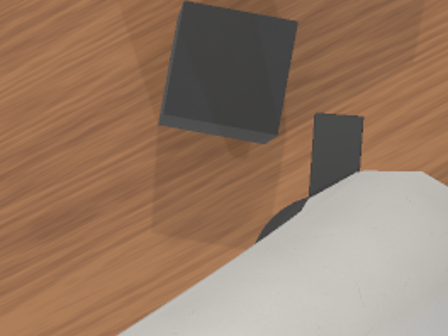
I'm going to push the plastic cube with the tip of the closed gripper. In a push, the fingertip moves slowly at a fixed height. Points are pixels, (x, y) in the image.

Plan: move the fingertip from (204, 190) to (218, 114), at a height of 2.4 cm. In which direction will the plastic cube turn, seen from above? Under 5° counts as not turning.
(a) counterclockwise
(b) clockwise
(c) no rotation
c

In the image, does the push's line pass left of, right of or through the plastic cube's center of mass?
Through it

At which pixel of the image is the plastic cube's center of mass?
(225, 74)

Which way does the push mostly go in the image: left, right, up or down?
up
